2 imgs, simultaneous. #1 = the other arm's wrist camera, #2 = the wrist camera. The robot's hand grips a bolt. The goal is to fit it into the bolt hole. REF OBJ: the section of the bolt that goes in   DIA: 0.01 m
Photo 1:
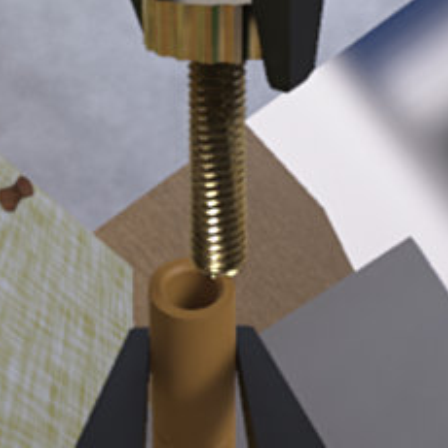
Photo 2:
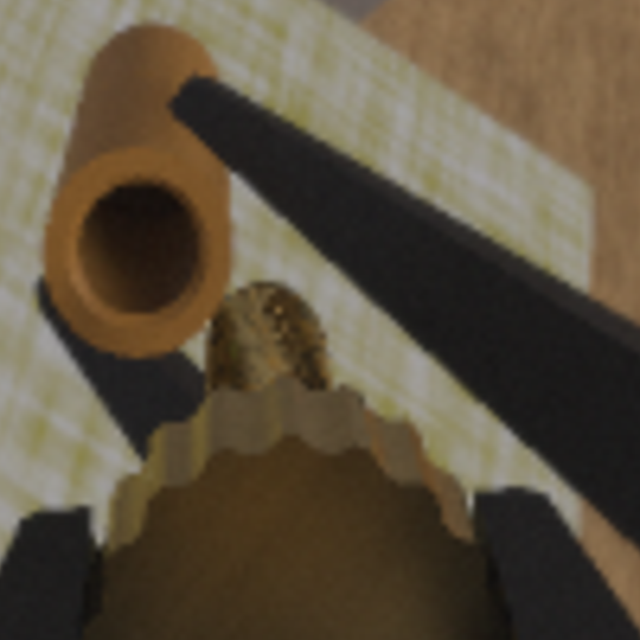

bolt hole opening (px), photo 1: (191, 285)
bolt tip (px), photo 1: (218, 260)
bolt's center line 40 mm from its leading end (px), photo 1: (216, 37)
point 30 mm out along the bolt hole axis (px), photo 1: (189, 142)
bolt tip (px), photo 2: (265, 345)
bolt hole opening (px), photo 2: (138, 251)
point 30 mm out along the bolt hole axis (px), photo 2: (125, 388)
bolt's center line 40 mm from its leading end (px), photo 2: (290, 605)
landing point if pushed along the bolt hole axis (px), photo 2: (259, 288)
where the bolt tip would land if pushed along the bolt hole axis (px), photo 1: (218, 326)

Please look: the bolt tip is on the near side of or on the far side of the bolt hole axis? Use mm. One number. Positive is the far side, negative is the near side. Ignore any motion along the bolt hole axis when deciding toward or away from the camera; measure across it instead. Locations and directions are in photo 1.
-10.1

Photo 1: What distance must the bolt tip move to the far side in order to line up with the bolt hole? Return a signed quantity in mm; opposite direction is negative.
10.1

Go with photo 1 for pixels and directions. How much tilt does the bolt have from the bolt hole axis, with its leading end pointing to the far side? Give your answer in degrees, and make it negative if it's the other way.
0

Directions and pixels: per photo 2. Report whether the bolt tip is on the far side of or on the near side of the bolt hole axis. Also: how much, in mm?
far side, 3.1 mm

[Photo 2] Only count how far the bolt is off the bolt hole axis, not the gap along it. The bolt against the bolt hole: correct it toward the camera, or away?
toward the camera
